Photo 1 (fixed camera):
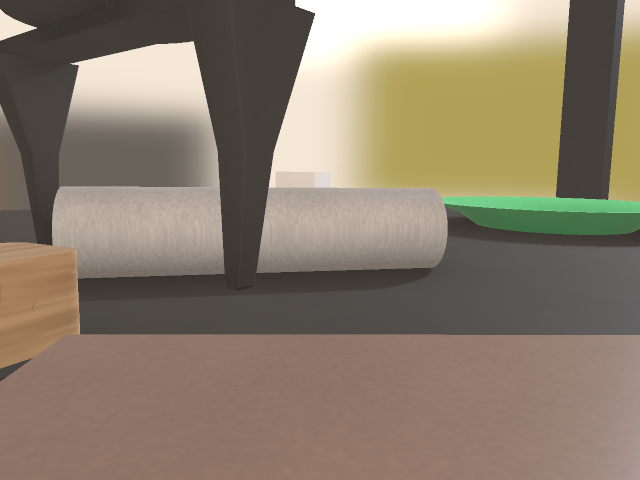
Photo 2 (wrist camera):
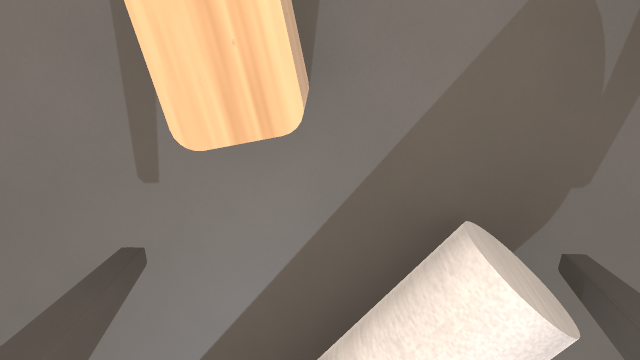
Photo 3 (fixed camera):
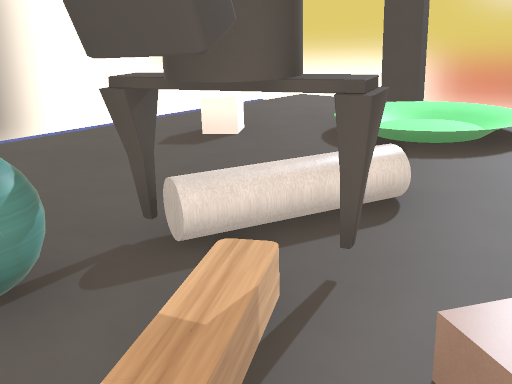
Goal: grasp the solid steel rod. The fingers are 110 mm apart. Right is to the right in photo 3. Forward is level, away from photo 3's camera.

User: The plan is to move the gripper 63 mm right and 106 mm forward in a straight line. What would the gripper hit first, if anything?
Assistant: The solid steel rod
